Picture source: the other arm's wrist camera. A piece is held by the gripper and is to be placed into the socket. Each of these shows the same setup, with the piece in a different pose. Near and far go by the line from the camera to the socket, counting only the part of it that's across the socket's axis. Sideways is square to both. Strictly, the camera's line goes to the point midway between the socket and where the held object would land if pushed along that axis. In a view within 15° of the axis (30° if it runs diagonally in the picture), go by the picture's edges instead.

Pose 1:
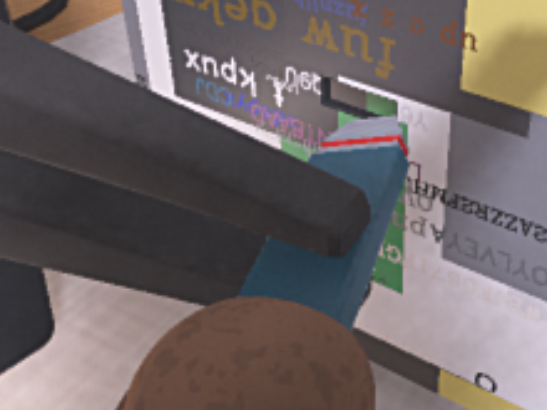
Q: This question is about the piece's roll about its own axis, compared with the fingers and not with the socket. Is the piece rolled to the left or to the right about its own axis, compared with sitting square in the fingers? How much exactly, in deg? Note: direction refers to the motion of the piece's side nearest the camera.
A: 18° left

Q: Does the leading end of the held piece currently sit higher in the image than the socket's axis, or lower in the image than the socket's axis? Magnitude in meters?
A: 0.0047 m lower
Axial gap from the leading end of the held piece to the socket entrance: 0.0036 m

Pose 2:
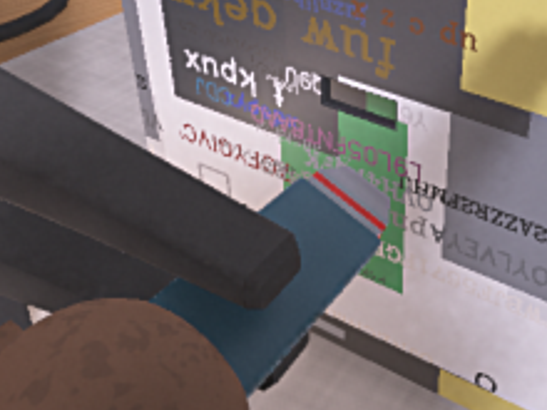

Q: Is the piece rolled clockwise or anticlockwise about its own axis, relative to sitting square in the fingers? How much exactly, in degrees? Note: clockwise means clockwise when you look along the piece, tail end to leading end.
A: 24° clockwise

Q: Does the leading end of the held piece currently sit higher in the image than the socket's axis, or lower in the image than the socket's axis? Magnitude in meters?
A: 0.0118 m lower
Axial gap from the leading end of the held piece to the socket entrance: 0.0111 m

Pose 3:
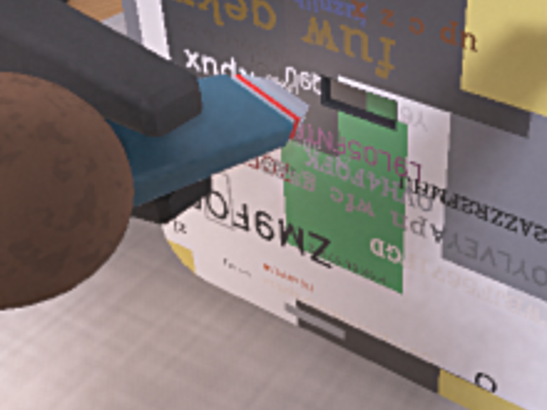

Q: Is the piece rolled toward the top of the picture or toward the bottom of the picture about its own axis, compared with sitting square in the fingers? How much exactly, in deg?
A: 16° down

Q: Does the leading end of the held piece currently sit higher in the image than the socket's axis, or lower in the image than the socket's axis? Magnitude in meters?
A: 0.0076 m higher
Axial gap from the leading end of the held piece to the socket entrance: 0.0058 m

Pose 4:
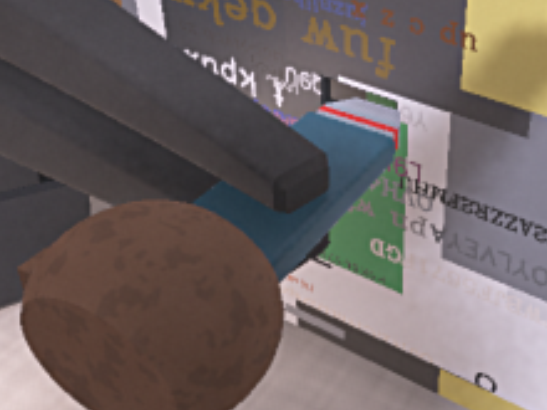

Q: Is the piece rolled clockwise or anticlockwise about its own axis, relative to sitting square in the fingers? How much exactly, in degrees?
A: 1° clockwise

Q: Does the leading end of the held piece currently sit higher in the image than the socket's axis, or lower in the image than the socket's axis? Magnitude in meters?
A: 0.0032 m lower
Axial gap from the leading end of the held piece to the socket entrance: 0.0021 m

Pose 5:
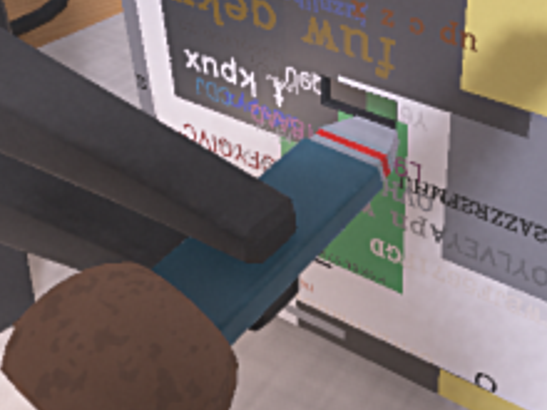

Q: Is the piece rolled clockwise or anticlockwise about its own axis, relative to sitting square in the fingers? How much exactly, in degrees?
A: 4° anticlockwise

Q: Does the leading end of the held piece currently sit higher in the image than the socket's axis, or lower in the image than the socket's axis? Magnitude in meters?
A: 0.0056 m lower
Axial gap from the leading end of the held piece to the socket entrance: 0.0046 m

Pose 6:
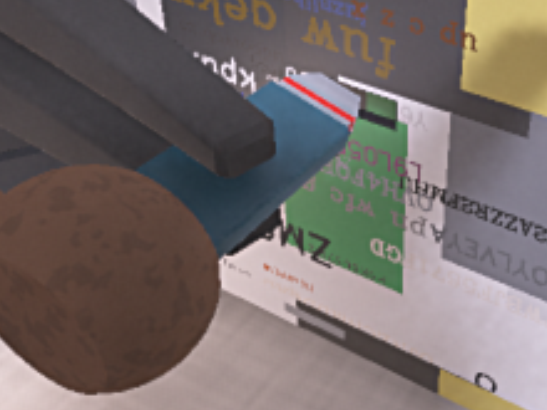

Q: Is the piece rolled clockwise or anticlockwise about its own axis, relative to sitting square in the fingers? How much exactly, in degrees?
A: 16° clockwise

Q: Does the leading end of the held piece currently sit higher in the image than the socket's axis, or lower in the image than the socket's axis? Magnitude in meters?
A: 0.0037 m higher
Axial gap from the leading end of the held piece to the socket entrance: 0.0017 m

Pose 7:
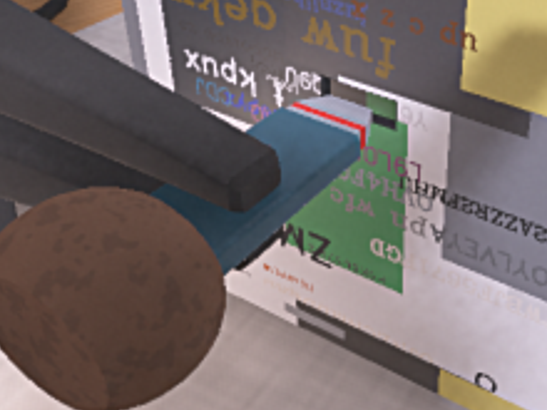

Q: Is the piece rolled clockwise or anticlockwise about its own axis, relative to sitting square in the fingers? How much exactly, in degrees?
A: 0°

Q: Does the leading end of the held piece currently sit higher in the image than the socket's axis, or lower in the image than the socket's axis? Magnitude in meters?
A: 0.0000 m
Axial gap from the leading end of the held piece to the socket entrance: 0.0022 m

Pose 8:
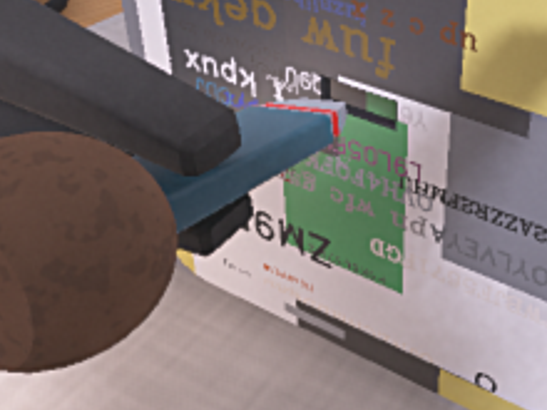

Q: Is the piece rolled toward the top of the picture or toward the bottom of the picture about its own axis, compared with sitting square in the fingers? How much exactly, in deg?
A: 12° up

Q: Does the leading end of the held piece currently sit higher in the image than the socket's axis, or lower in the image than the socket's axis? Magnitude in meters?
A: 0.0027 m higher
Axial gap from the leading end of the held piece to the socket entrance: 0.0068 m
